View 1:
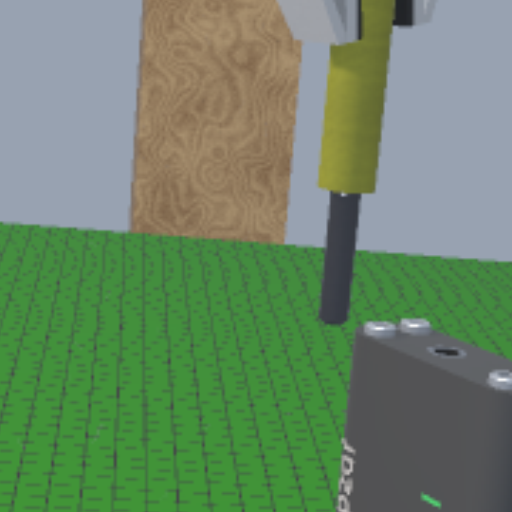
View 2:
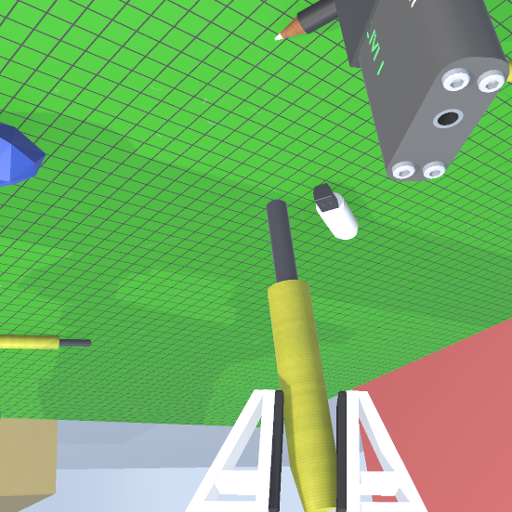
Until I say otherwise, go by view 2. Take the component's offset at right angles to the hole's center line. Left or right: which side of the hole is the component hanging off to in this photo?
left
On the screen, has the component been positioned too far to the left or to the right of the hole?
It has been positioned too far to the left.
